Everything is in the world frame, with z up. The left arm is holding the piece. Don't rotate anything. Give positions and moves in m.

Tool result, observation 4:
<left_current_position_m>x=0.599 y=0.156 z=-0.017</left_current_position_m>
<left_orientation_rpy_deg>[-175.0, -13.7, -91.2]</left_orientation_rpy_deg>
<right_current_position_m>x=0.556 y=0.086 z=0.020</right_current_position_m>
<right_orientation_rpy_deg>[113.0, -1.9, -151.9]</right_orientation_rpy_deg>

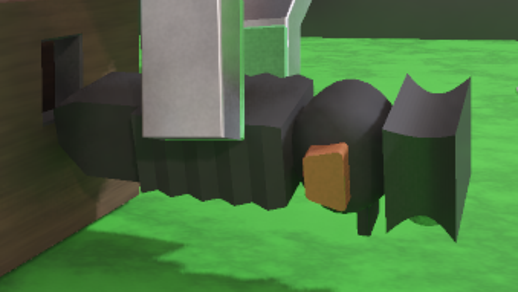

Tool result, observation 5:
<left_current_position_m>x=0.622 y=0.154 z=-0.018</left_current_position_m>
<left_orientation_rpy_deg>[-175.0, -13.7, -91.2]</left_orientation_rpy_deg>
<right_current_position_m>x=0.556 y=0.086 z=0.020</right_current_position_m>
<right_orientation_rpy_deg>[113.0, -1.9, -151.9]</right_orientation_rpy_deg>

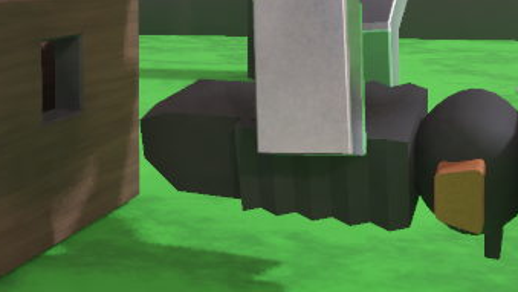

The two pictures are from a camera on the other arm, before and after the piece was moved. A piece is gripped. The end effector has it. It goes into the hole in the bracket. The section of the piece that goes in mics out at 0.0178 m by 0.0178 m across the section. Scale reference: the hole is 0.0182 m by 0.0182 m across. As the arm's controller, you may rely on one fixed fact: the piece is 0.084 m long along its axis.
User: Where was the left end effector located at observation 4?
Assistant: x=0.599 y=0.156 z=-0.017
